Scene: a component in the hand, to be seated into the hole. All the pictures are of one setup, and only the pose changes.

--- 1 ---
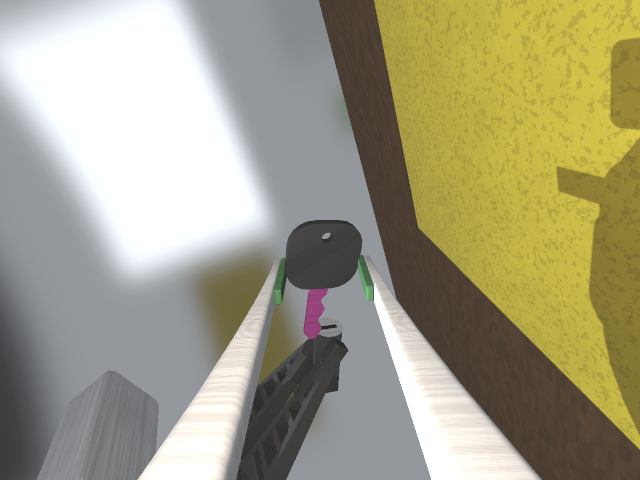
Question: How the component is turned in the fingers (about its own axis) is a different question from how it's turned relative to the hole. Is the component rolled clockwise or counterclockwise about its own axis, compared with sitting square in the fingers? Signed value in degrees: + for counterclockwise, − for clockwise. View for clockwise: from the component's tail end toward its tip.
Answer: 14

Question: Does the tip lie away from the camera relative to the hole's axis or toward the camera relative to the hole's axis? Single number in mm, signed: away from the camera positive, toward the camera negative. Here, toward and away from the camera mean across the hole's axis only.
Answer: -11

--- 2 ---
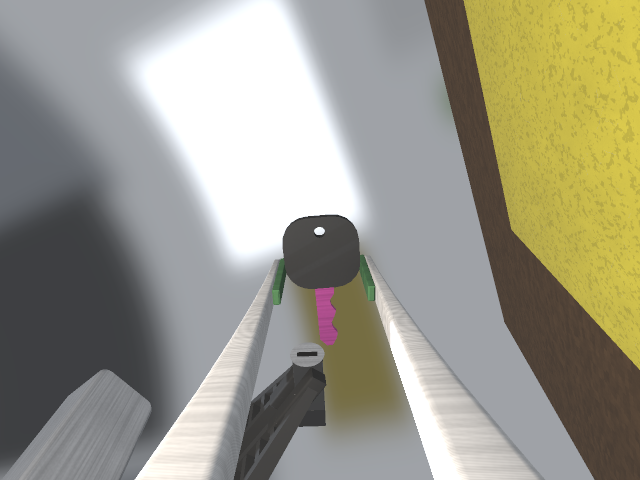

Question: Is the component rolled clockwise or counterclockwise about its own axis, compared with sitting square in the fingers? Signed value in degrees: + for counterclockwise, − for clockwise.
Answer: 0

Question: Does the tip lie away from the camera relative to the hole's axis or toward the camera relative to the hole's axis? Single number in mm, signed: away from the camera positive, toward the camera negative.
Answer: 5

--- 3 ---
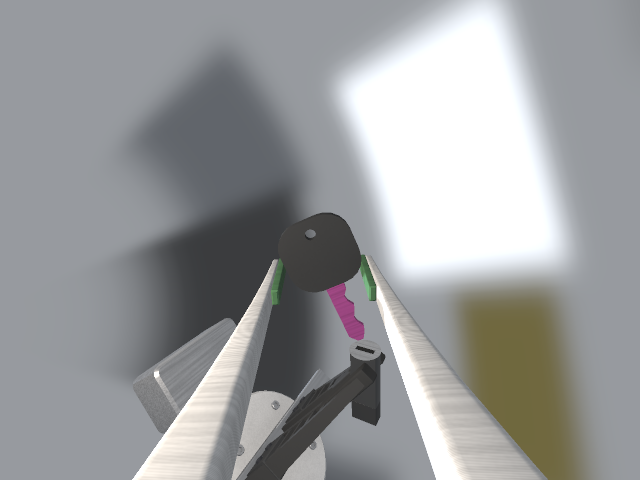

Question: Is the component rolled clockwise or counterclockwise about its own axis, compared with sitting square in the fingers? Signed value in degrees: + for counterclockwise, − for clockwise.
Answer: 0

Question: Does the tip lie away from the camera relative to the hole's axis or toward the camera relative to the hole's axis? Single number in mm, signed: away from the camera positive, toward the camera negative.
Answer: -6

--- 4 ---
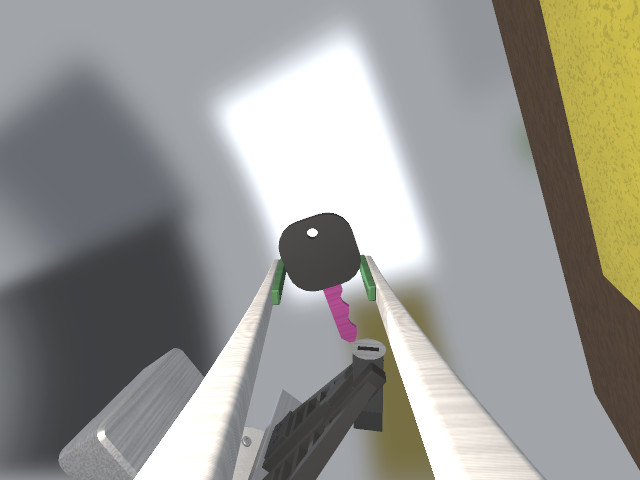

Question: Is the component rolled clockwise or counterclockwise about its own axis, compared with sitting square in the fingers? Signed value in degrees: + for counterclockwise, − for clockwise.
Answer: 0

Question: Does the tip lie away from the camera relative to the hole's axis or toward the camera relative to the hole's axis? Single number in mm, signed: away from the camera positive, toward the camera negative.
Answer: 4

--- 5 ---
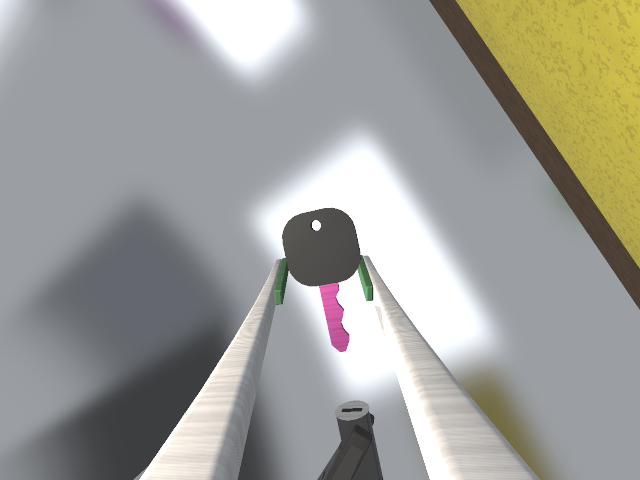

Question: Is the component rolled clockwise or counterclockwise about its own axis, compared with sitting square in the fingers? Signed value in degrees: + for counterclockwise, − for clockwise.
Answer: -11

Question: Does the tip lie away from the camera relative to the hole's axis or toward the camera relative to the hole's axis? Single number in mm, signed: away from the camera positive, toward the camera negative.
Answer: -2

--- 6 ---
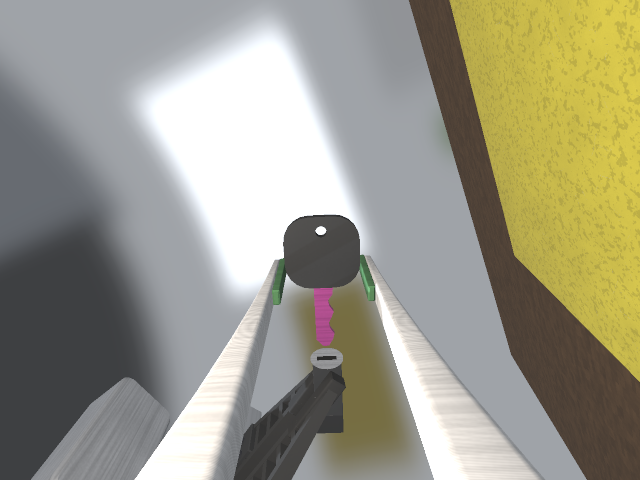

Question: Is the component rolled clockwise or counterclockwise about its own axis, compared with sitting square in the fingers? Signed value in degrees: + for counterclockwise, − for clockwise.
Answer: 0

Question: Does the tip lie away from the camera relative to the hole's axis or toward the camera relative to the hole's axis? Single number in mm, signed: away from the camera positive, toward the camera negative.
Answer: 0

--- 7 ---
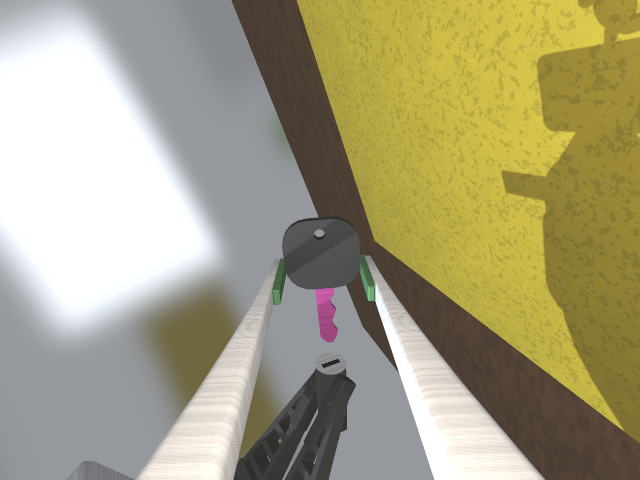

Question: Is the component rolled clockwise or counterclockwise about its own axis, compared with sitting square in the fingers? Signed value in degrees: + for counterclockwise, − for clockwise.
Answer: 0

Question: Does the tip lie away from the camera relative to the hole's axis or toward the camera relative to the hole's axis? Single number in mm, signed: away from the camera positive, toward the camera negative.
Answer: 0

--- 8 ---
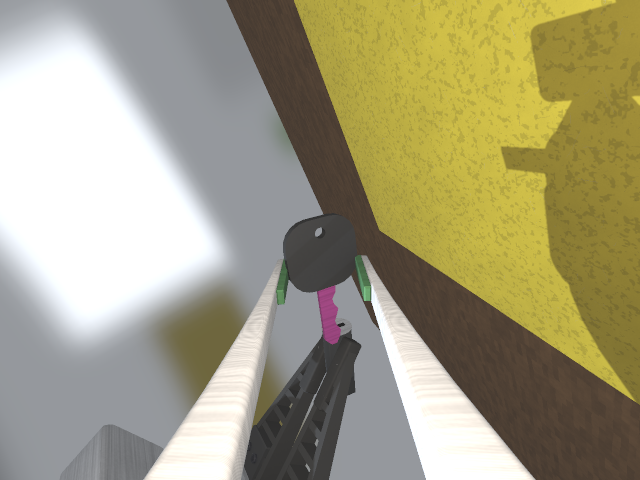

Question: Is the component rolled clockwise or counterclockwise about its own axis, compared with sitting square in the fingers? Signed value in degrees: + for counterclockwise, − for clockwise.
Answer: 24

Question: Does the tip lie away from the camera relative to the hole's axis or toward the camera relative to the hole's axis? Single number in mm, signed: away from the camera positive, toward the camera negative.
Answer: -11
